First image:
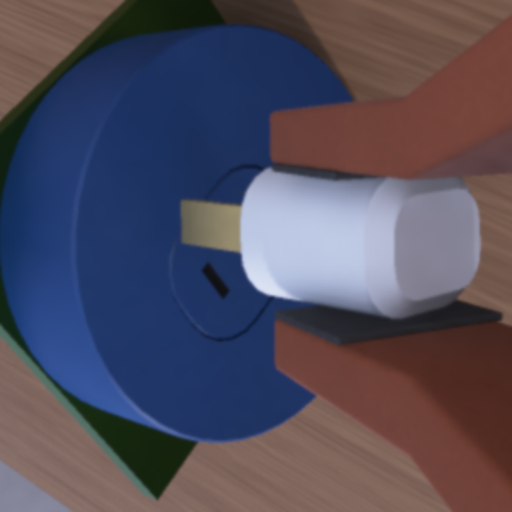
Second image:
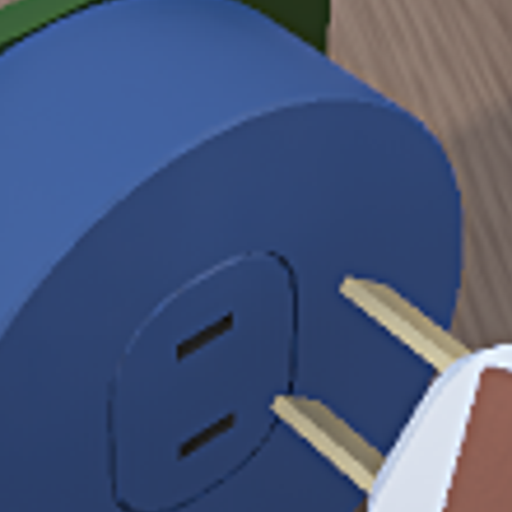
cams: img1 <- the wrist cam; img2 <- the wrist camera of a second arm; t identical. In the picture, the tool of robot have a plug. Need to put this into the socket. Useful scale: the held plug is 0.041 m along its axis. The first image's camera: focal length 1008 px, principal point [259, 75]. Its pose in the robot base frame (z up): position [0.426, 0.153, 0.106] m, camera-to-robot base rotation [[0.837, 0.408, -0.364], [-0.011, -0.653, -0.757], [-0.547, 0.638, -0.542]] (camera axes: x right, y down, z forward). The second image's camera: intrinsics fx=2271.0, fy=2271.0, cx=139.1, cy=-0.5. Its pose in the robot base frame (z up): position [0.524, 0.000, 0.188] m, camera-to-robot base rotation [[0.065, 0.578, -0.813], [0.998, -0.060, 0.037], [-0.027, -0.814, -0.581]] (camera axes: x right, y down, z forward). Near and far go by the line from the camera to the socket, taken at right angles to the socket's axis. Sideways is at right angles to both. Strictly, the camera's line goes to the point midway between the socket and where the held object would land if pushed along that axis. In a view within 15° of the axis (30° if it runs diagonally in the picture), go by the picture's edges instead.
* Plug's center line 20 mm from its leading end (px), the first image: [311, 227]
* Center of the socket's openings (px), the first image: [238, 251]
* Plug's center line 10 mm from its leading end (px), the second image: [400, 405]
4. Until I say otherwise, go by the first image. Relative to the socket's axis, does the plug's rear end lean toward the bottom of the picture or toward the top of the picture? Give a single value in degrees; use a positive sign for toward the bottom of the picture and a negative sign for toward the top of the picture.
+1
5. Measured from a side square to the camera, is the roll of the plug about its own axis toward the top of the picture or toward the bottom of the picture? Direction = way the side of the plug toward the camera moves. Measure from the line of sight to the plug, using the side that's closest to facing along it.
Down
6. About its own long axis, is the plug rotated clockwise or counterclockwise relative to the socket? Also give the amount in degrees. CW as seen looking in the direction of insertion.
39° clockwise
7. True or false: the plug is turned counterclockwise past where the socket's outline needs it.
False
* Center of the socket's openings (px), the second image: [205, 387]
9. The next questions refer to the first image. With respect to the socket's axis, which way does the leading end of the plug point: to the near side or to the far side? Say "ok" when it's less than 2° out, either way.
ok
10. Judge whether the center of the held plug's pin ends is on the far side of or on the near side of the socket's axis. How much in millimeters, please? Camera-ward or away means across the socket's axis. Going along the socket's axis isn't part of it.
10 mm to the near side
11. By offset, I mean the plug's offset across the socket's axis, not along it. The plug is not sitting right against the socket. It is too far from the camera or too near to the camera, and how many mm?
Too near to the camera, by 10 mm.
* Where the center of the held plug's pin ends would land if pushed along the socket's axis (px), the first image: [196, 214]
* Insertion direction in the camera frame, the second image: [-0.63, -0.44, 0.64]
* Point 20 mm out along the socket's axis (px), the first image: [328, 262]
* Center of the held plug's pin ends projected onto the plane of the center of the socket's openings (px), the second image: [291, 316]
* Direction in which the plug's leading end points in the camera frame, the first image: [-0.69, 0.02, 0.72]
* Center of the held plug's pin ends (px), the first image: [216, 216]
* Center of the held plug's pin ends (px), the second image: [326, 344]
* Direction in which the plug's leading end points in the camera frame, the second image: [-0.61, -0.45, 0.66]
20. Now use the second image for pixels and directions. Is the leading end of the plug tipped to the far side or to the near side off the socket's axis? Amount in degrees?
1° to the far side
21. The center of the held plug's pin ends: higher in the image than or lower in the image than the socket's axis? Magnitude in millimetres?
10 mm higher
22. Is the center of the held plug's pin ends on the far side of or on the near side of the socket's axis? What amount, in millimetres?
4 mm to the far side
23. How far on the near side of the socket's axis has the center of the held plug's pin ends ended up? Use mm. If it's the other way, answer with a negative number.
-4
